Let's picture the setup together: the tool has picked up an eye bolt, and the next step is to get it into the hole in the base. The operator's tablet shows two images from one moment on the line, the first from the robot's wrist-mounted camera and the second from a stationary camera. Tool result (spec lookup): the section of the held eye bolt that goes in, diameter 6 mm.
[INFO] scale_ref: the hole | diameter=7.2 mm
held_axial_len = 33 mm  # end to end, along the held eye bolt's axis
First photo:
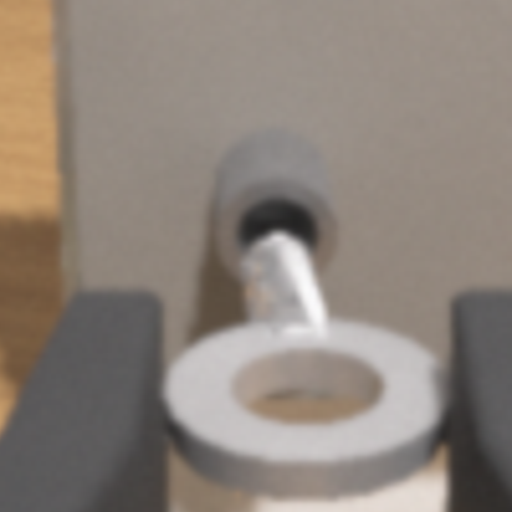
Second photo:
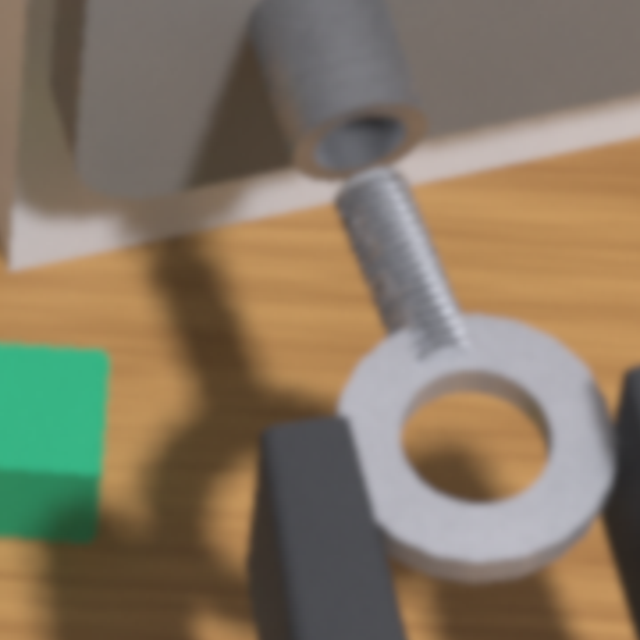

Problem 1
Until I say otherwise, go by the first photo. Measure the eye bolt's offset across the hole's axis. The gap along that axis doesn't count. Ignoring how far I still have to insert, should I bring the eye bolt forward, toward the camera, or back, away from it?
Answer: I should bring it forward.
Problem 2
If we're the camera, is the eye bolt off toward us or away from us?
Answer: away from us
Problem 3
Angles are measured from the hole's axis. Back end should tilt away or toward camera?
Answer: toward
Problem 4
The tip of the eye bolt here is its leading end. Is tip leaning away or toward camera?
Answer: toward
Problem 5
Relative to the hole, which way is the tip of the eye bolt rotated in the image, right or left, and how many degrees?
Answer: Left, 3 degrees
